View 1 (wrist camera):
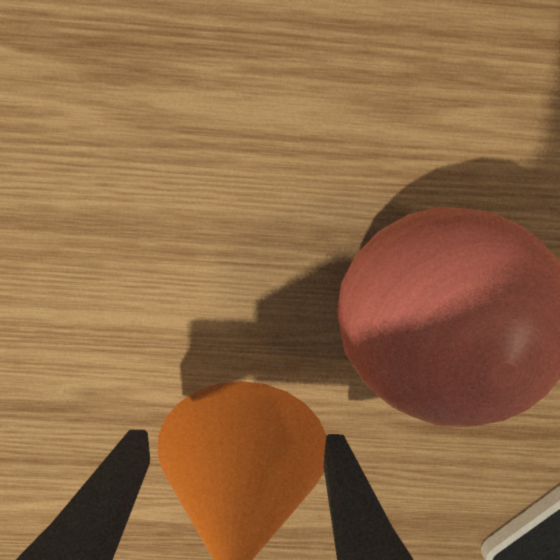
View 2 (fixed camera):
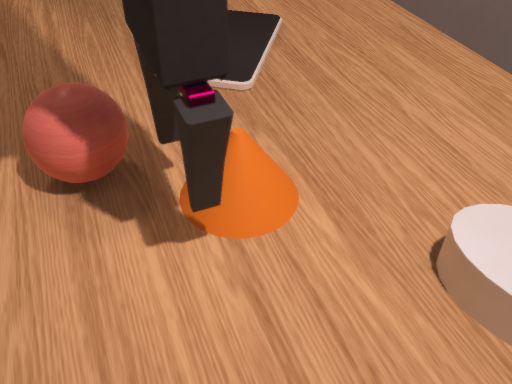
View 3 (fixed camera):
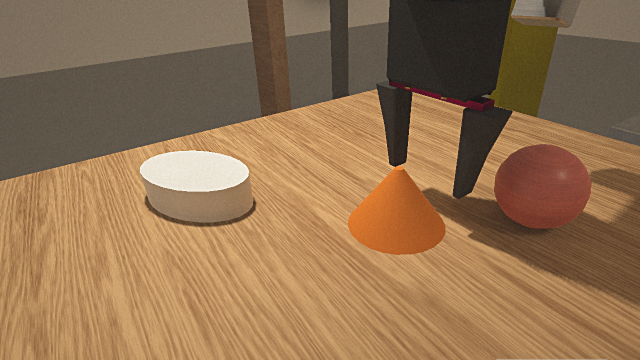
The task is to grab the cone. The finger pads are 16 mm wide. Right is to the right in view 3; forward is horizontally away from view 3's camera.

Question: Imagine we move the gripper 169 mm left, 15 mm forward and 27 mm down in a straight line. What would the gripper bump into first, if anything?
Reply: The cone
